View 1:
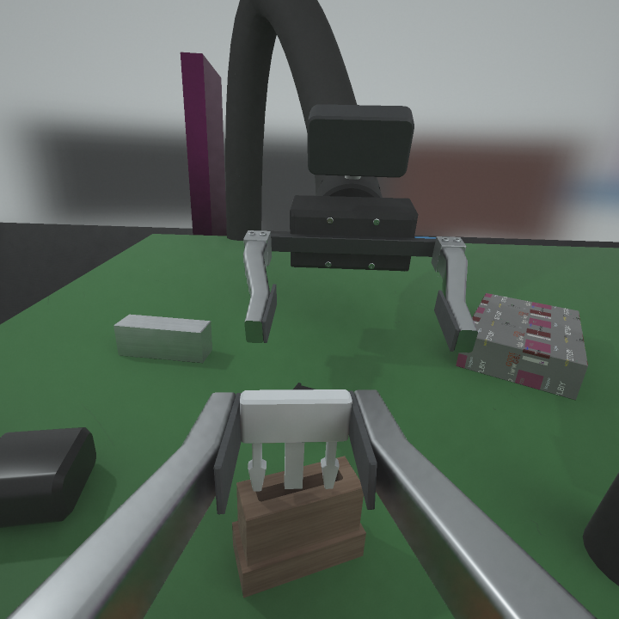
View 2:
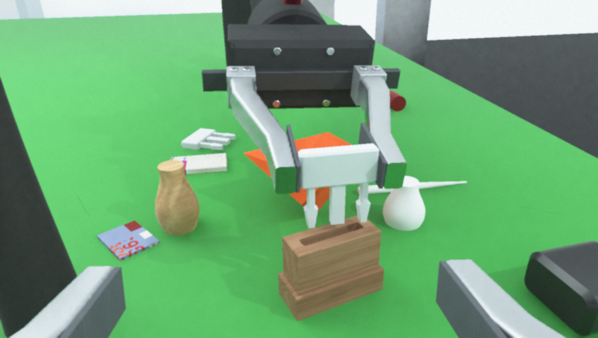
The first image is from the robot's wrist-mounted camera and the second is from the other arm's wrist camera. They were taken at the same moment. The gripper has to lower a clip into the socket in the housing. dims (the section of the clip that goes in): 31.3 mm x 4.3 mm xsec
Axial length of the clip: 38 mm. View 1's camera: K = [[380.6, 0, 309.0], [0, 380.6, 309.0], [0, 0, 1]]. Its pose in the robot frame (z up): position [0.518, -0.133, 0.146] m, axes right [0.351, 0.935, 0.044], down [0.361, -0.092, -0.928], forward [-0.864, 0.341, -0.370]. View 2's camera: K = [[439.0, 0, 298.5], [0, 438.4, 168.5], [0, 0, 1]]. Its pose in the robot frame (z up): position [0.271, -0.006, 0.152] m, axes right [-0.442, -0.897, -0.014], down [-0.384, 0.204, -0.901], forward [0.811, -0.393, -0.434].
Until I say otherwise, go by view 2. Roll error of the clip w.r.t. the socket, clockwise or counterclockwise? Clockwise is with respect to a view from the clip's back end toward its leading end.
Clockwise
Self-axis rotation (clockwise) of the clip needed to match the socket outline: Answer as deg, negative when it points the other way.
-16
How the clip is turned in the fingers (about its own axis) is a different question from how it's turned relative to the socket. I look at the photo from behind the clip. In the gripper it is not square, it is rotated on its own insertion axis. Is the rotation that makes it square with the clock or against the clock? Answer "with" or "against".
with
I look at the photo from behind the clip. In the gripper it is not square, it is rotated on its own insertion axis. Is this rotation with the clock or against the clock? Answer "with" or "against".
against
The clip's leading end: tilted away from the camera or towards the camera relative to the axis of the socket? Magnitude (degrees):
0°
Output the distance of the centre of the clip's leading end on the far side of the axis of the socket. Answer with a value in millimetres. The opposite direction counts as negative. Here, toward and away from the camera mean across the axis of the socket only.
4.2
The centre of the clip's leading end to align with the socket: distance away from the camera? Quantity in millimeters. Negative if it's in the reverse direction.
-4.2
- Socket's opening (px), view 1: [300, 484]
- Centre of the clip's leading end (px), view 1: [293, 485]
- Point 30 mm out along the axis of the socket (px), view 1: [303, 416]
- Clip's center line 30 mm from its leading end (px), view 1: [295, 415]
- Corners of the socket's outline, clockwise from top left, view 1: [255, 489], [338, 468], [344, 479], [258, 502]
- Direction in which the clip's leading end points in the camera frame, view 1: [-0.04, 0.93, 0.37]
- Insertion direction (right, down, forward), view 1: [-0.04, 0.93, 0.37]
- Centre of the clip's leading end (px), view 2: [336, 222]
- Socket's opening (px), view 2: [332, 233]
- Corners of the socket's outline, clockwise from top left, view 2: [298, 239], [358, 221], [364, 227], [303, 246]
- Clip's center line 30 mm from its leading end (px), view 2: [338, 165]
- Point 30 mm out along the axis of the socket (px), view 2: [333, 176]
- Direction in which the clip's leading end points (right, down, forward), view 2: [0.01, 0.90, 0.43]
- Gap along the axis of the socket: 3.5 mm
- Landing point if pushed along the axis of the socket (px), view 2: [336, 228]
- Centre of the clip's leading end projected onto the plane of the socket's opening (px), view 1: [292, 492]
